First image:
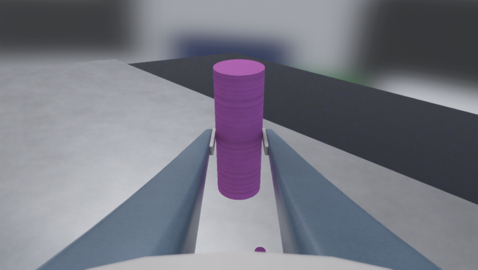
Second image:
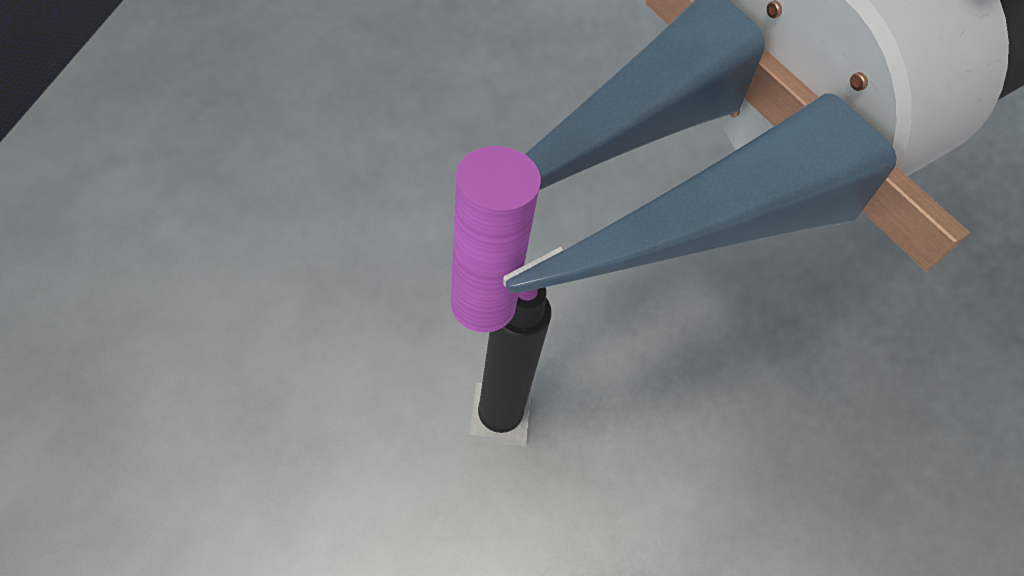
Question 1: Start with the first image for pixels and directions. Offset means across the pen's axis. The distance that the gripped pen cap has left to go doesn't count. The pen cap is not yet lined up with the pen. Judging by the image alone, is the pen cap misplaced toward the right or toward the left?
Toward the left
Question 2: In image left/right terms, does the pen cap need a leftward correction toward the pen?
No
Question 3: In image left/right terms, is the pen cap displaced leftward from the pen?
Yes
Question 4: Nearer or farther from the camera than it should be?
farther
